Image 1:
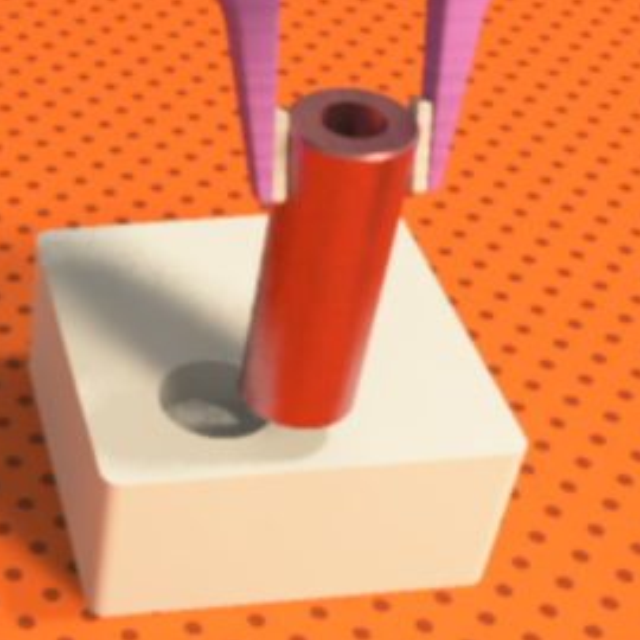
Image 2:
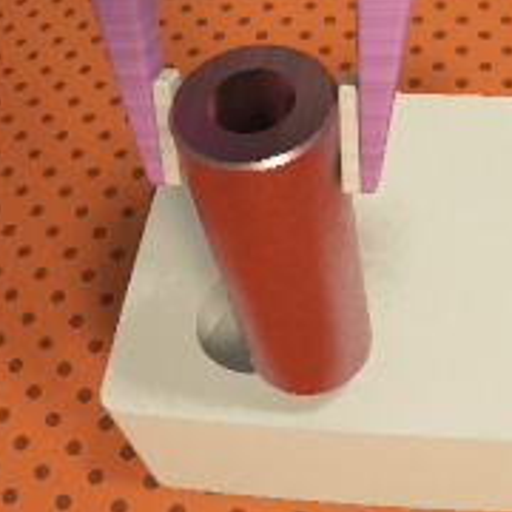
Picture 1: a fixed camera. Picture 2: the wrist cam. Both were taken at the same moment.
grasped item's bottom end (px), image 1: (296, 390)
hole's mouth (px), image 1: (216, 398)
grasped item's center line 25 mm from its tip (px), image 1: (318, 287)
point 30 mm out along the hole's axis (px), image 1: (236, 278)
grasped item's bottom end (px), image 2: (309, 339)
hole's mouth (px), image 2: (255, 318)
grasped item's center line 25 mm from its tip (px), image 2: (289, 258)
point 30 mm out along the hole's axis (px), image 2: (225, 224)
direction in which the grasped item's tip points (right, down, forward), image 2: [0.00, 0.64, 0.77]
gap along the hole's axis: 8.3 mm
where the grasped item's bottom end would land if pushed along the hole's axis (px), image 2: (315, 361)
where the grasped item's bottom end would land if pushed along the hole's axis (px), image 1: (289, 421)
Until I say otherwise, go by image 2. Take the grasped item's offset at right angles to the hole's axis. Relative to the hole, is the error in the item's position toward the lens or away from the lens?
Toward the lens
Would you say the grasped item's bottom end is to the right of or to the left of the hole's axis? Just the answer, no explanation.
right
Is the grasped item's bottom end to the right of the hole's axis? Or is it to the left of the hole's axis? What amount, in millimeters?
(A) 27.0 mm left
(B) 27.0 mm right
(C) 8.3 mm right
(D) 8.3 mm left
C
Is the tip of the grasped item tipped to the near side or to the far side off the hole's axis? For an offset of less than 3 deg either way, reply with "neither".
neither
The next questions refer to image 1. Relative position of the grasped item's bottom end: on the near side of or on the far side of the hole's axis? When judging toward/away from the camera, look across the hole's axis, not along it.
near side
